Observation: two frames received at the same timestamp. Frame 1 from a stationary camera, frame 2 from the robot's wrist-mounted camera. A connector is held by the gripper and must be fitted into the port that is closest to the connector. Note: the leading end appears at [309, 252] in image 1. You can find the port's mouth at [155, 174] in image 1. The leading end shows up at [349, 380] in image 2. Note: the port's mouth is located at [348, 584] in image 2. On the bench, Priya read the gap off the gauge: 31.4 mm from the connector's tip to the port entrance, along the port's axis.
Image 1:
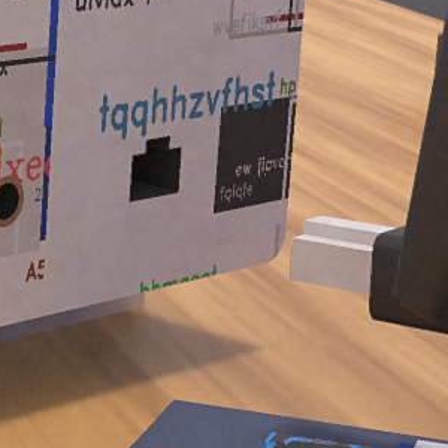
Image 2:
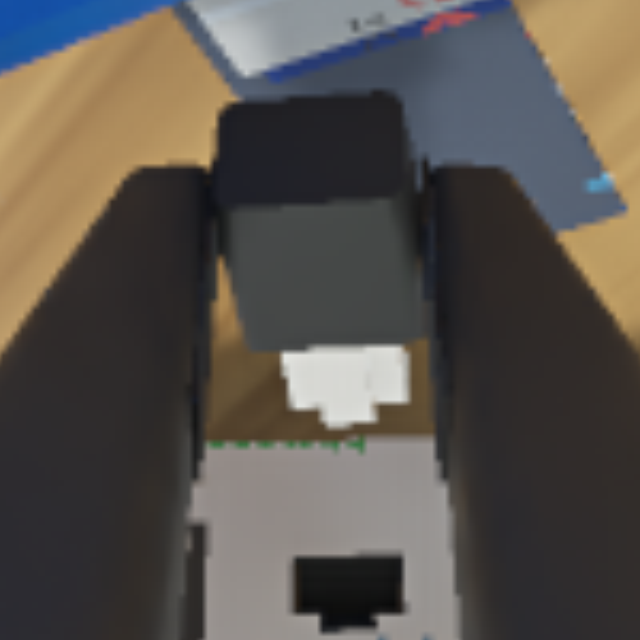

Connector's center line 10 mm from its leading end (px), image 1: [367, 263]
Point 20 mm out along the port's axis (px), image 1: [255, 195]
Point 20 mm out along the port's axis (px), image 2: [345, 494]
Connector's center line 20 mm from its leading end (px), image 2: [329, 265]
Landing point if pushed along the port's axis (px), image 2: [353, 533]
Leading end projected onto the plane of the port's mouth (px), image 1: [150, 215]
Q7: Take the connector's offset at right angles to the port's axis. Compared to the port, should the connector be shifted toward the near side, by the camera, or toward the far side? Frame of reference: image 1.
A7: Toward the near side, 1 mm.
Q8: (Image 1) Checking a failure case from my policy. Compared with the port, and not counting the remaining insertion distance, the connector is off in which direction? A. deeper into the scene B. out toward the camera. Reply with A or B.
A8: A
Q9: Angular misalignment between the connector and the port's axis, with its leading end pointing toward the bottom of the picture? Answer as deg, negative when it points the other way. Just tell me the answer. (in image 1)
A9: 3
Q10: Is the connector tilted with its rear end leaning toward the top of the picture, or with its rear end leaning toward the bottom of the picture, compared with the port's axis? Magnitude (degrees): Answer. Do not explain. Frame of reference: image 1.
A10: 3° up
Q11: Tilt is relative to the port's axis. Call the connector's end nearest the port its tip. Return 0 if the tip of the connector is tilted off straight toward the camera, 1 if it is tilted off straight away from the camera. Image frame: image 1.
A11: 0
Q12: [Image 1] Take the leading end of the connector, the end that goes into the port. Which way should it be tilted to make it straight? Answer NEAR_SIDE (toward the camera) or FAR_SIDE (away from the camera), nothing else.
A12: FAR_SIDE
